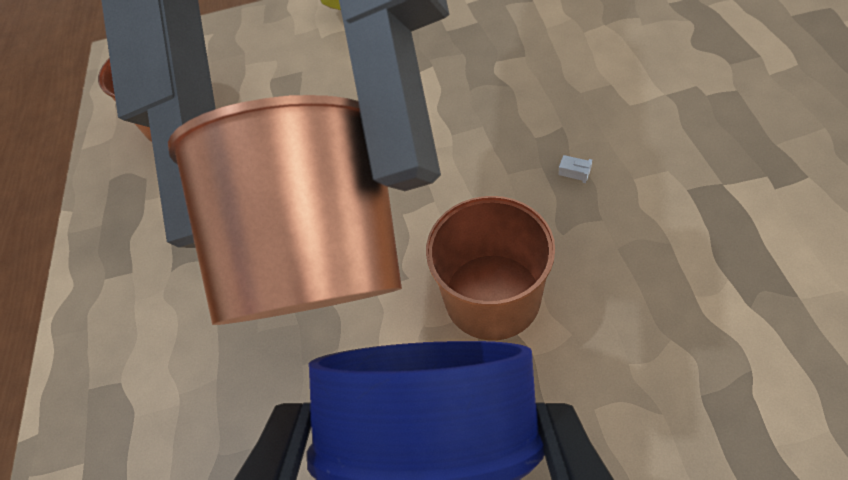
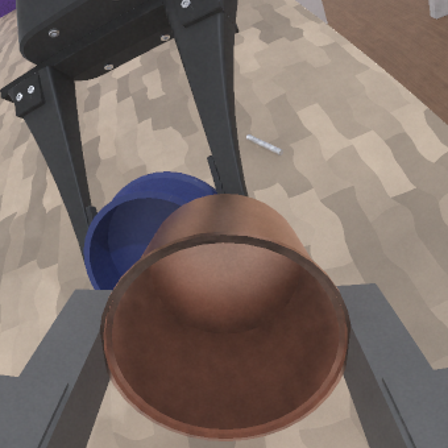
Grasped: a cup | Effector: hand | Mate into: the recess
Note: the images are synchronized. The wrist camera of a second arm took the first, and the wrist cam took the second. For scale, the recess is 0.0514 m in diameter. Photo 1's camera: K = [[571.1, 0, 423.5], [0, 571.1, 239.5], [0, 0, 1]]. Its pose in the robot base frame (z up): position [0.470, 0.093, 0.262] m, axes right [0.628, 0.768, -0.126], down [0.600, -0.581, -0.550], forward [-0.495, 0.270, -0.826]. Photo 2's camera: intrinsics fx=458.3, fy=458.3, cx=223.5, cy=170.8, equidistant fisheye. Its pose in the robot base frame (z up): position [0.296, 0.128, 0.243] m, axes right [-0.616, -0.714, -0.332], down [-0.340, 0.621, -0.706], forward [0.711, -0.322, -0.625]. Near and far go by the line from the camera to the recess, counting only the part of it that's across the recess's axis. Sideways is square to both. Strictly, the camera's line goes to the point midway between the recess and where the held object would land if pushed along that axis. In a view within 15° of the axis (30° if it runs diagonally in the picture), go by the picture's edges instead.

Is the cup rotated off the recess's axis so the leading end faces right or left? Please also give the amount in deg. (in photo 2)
7.1° left
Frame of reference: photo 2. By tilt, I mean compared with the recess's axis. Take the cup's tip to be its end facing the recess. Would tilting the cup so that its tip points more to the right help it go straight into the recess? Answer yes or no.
yes
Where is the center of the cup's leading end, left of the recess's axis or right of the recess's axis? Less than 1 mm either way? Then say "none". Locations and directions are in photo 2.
right
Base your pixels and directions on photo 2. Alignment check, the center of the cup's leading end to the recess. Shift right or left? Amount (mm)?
21 mm left
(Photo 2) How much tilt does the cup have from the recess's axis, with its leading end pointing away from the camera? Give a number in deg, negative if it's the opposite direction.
+4.4
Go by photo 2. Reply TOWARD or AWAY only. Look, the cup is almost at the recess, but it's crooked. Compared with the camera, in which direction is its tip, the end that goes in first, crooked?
AWAY
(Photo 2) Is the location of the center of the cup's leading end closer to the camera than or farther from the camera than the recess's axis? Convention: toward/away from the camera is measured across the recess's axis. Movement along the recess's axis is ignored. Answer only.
closer
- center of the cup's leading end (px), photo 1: (310, 306)
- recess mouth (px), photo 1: (420, 354)
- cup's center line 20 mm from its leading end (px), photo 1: (297, 233)
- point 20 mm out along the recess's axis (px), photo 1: (415, 276)
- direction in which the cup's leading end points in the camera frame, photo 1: [0.20, 0.97, -0.12]
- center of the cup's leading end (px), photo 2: (225, 269)
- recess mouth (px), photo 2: (154, 266)
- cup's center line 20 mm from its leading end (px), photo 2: (225, 298)
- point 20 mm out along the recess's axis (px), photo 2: (137, 291)
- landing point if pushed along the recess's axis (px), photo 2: (231, 252)
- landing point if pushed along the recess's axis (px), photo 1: (312, 358)
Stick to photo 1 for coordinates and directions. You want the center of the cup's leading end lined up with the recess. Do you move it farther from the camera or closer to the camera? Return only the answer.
closer
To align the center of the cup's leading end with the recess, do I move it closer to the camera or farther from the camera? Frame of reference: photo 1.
closer
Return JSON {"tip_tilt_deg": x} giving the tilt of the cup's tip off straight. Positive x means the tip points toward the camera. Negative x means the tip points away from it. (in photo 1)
{"tip_tilt_deg": 3.6}
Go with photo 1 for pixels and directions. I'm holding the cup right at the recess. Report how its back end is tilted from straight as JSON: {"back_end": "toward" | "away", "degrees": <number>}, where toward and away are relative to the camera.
{"back_end": "away", "degrees": 3.6}
